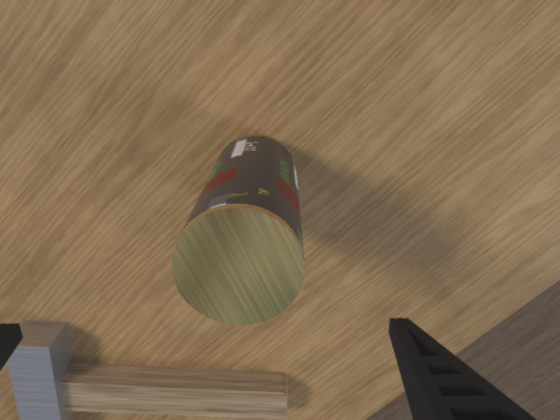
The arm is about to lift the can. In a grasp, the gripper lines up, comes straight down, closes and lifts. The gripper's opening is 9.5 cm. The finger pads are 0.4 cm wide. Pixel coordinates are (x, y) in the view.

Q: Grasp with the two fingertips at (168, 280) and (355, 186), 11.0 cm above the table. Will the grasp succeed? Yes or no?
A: Yes
